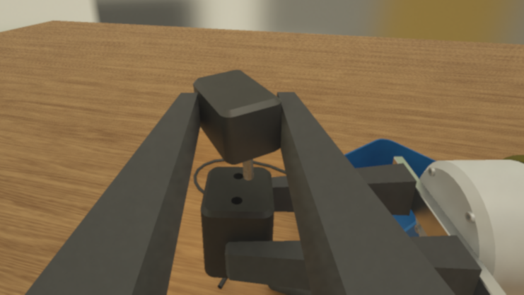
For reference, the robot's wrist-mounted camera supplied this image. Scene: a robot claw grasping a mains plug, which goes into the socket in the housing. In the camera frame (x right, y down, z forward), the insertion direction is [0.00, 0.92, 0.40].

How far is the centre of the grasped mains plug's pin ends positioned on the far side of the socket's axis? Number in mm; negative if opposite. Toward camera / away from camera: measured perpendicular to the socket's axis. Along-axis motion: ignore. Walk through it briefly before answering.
Lower end at (239, 165), socket at (237, 187)
Gap along the axis ≈ 20.7 mm
Pushed straight in, it lands at (239, 202)
Its miss has a component of 14.6 px nearer to the camera
Scale that way ≈ 1.37 px/mm
Offset = 14.6 / 1.37 = 10.7 mm
Answer: -10.7

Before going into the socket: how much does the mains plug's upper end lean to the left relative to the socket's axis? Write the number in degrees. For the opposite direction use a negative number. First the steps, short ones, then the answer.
Lower end at (239, 165)
30 mm back along its center line: (234, 106)
If it were straight, that would be at (239, 104)
The difference has a component of 4.2 px to the left
At about 2.45 px/mm, that's 4.2 / 2.45 = 1.7 mm
Its upper end leans asin(1.7 / 30) = 3° that way, so its lower end points to the right
Answer: 3

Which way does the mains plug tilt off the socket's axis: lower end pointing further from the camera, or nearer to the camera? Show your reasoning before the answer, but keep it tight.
Lower end at (239, 165)
30 mm back along its center line: (234, 106)
If it were straight, that would be at (239, 104)
The difference has a component of 1.3 px nearer to the camera
At about 1.01 px/mm, that's 1.3 / 1.01 = 1.3 mm
Its upper end leans asin(1.3 / 30) = 2° that way, so its lower end points further from the camera
Answer: Further

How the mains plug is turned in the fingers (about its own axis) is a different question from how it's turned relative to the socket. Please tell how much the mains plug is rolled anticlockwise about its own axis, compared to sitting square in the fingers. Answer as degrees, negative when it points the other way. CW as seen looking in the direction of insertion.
24

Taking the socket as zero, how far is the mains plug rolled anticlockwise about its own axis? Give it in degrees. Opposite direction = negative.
27

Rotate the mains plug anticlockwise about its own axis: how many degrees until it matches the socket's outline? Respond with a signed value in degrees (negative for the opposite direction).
-27
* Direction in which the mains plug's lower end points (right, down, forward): [0.06, 0.90, 0.44]
